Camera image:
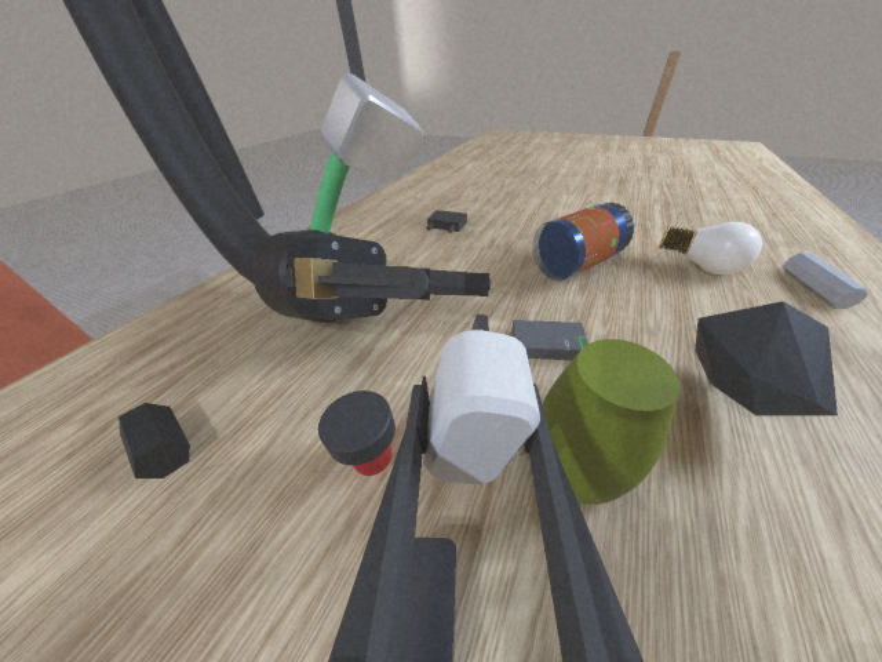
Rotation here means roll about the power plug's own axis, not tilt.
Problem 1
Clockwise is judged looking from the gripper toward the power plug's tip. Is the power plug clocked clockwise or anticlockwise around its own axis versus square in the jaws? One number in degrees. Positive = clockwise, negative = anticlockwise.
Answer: 15

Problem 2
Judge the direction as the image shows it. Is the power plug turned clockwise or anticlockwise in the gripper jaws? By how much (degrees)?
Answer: 15° clockwise

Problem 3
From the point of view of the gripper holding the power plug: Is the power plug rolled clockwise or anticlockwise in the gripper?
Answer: Clockwise

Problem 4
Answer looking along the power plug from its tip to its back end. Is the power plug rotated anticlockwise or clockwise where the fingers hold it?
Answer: Anticlockwise
